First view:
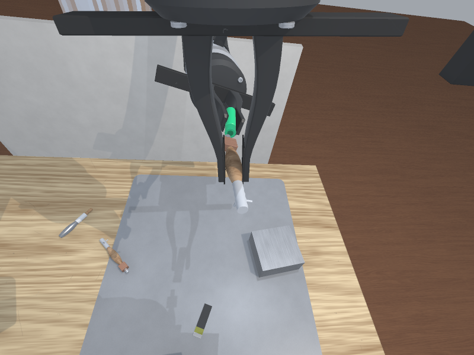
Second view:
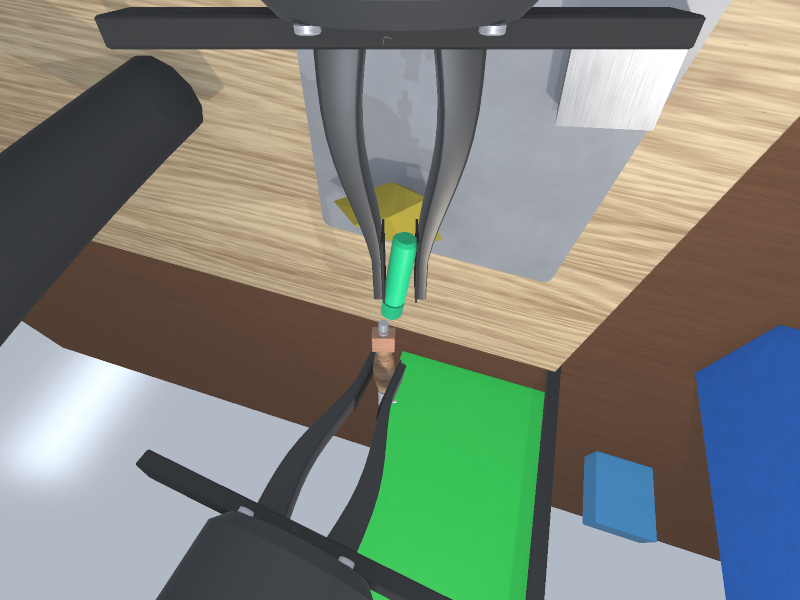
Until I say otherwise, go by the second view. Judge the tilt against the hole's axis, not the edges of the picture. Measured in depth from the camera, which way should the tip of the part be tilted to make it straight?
Toward the camera
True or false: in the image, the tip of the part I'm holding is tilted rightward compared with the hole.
False
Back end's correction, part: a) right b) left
b
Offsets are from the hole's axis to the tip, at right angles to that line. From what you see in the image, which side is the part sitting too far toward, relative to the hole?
The left
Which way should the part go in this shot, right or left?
It should go right.
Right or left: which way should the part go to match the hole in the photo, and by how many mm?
Right, 2.2 mm
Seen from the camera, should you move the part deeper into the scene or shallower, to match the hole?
Deeper
